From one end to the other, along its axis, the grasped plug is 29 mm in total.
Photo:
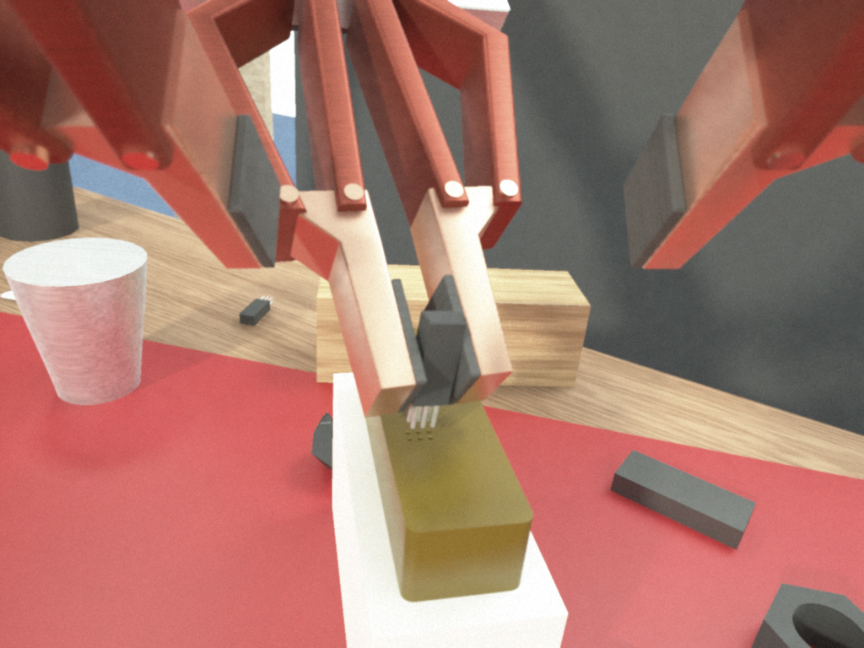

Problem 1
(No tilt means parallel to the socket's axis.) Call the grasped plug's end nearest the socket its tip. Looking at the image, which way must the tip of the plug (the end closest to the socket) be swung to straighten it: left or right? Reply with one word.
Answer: right
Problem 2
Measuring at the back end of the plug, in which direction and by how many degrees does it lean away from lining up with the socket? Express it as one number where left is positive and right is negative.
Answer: -6°
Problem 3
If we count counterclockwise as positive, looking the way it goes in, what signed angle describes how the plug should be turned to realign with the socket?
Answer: -9°
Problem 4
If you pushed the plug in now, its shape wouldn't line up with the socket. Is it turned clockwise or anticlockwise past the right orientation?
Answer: It's turned anticlockwise past it.
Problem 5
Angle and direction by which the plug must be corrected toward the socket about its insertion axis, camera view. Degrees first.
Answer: 9° clockwise
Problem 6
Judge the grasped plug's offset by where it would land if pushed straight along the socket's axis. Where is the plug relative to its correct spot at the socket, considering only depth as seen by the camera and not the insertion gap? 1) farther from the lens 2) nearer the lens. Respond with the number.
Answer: 2
